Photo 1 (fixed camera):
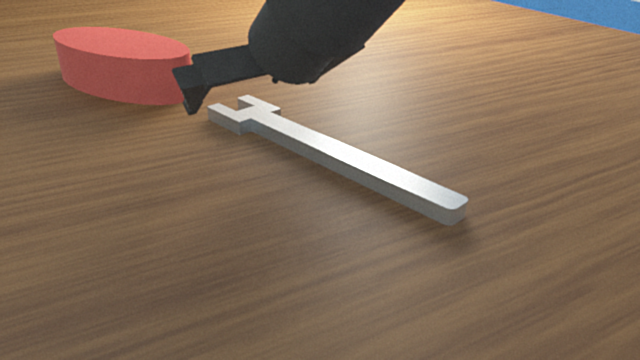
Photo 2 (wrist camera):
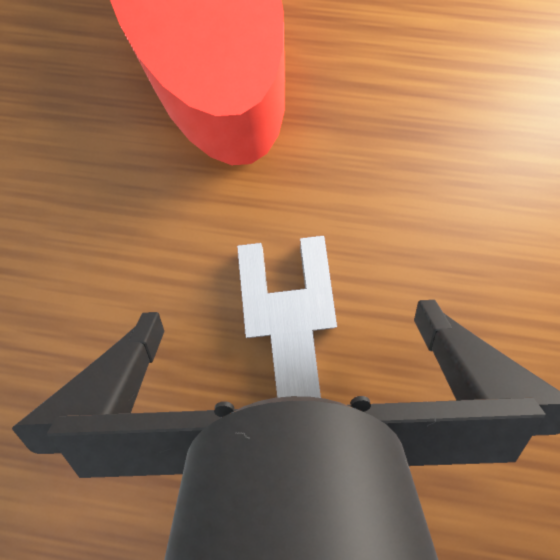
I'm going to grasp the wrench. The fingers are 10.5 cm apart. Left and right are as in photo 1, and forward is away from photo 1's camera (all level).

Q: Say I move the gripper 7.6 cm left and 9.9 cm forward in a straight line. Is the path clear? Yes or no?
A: No
